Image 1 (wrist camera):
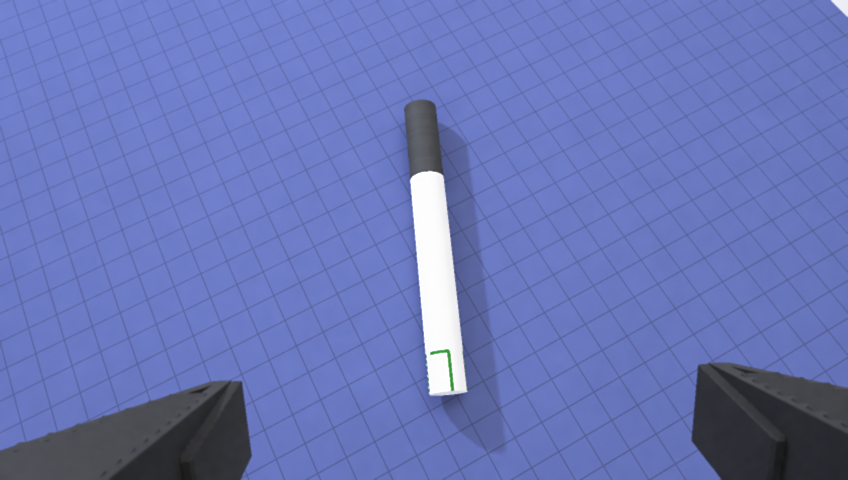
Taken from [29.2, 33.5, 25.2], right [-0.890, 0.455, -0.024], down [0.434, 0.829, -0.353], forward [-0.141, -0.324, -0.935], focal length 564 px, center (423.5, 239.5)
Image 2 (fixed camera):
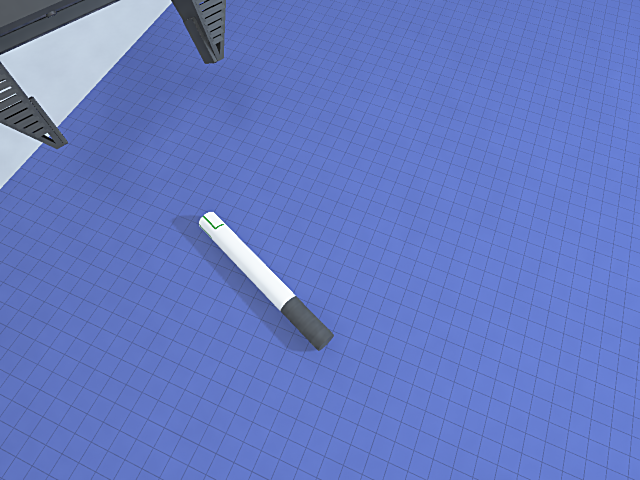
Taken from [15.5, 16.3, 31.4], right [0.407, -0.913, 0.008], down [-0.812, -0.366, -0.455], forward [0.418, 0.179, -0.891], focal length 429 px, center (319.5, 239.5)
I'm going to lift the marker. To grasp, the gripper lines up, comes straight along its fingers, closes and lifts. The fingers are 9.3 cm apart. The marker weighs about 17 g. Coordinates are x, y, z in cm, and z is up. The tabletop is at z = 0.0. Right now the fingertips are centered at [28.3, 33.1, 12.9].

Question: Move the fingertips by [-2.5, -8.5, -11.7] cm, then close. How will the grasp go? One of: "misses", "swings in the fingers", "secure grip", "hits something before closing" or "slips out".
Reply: secure grip
